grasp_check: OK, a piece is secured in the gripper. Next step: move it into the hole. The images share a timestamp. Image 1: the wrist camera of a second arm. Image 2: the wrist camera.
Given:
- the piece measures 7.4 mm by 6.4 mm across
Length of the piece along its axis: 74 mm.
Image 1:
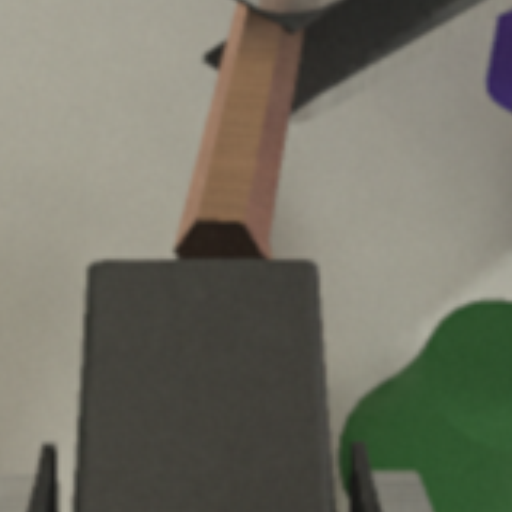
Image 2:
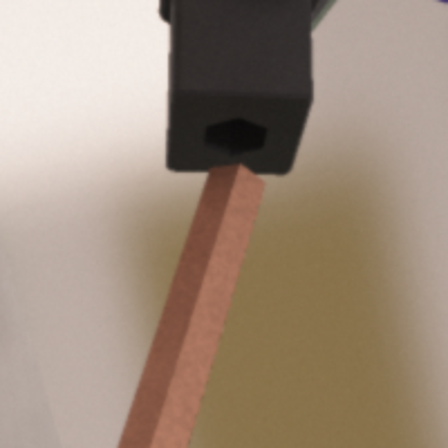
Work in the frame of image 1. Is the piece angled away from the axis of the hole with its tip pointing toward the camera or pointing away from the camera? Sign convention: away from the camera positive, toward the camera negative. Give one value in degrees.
-15
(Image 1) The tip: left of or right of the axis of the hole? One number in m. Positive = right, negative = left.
+0.0013
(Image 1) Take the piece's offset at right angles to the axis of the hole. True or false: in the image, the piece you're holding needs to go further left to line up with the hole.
True
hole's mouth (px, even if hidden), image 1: [202, 324]
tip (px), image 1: [219, 254]
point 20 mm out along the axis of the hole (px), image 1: [201, 140]
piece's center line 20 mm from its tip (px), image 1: [245, 132]
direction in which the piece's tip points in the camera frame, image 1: [-0.15, 0.58, -0.80]
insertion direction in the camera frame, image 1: [-0.01, 0.77, -0.63]
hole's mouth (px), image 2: [235, 137]
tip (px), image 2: [235, 185]
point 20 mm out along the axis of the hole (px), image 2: [234, 293]
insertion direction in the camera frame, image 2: [0.05, -0.94, 0.34]
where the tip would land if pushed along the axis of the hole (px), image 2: [235, 131]
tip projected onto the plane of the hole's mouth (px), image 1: [220, 324]
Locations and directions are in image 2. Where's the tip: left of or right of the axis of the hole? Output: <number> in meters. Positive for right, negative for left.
+0.0001
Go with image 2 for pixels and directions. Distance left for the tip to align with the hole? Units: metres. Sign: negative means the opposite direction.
+0.0001
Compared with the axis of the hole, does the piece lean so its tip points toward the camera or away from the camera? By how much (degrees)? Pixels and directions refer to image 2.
away, 9 deg
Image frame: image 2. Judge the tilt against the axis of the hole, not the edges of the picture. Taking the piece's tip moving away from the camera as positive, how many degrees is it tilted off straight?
9°
